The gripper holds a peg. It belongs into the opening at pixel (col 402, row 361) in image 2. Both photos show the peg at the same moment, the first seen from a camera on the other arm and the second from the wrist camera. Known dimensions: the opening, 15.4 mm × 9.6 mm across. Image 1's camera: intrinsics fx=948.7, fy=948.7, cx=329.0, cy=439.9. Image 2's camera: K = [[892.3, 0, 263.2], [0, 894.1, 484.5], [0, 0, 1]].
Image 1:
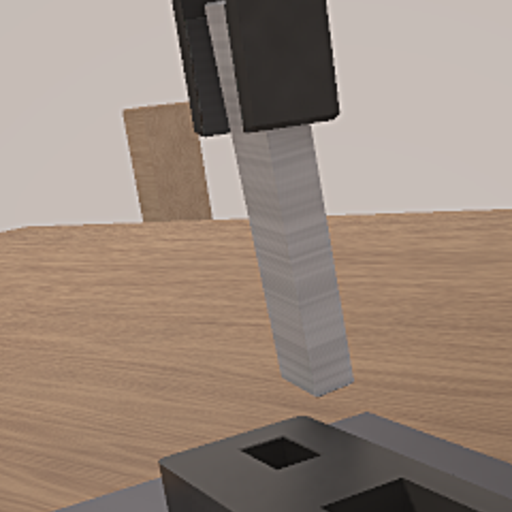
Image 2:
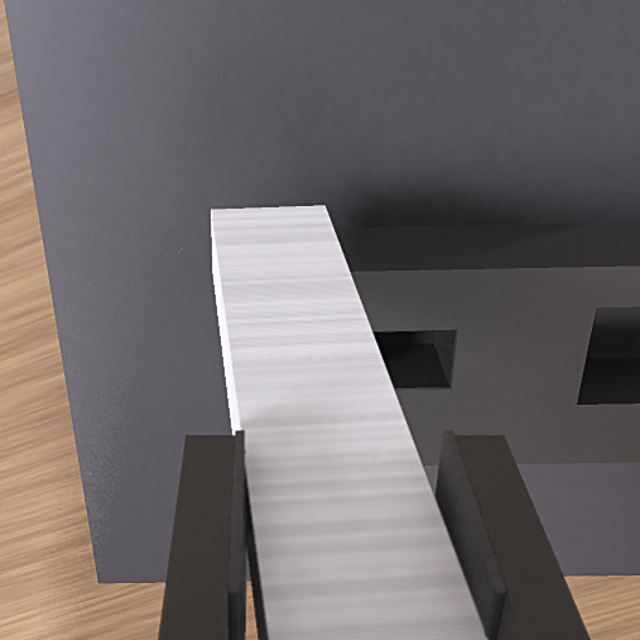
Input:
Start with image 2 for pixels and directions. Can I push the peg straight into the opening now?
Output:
Not yet. Tilt the peg's back end 4.4° to the left and 7.2° toward the viewer, pivoting on its leading end. Shift the peg 16.0 mm to the right and 24.4 mm away from the viewer. Then guide it straight in.
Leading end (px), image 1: (317, 381)
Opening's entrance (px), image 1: (280, 451)
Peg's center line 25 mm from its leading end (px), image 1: (296, 269)
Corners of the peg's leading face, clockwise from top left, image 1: (281, 379), (317, 364), (354, 383), (316, 399)
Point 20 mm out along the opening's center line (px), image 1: (264, 349)
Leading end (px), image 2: (267, 239)
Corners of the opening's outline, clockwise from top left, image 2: (353, 333), (456, 331), (449, 388), (351, 389)
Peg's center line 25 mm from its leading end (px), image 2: (290, 335)
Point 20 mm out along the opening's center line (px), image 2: (421, 428)
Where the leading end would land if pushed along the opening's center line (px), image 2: (267, 228)
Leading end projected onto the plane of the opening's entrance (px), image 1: (320, 402)
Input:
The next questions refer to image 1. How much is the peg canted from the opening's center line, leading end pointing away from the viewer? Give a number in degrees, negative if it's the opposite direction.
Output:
7.9
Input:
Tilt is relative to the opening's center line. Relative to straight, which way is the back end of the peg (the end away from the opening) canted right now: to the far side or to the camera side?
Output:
Camera side
